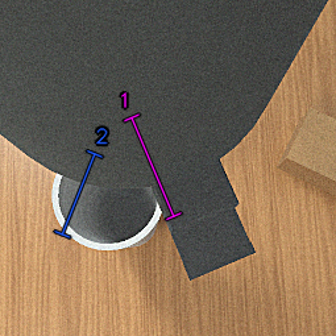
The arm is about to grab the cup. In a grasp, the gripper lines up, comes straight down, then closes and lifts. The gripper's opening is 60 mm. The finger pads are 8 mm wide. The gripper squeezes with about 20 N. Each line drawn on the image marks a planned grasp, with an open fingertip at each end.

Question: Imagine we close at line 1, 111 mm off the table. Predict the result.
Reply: The fingers miss it, and close on air.
